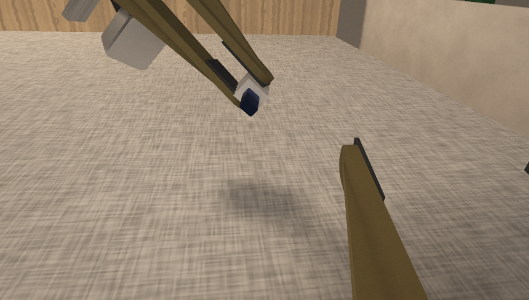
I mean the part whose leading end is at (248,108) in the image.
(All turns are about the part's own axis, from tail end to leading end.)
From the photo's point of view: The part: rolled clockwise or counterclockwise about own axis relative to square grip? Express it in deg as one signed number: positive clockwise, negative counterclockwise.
-1
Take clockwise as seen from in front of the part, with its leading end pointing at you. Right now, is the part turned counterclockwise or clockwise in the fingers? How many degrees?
counterclockwise, 1°
